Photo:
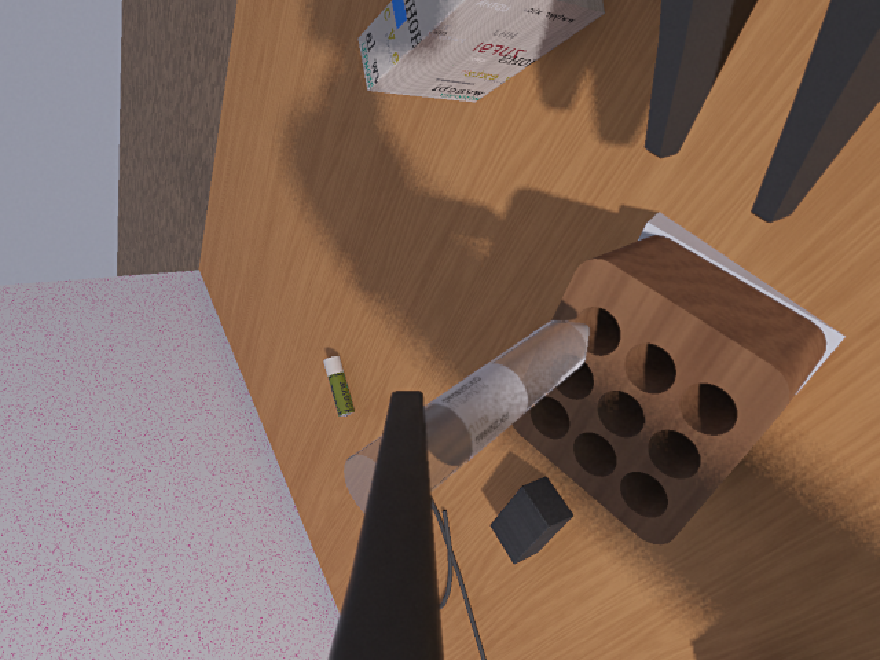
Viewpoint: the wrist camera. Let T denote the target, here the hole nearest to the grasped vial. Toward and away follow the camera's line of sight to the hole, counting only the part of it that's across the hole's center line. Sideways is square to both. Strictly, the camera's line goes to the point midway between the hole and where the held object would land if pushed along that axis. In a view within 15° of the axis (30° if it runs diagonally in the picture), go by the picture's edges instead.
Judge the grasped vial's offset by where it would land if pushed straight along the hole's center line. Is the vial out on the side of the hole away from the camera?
No

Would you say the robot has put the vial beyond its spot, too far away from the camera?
No

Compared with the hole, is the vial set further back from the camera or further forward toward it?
Further forward

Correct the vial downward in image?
Yes

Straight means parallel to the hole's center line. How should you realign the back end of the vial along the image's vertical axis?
Tilt it up

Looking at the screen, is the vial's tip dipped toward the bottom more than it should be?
No
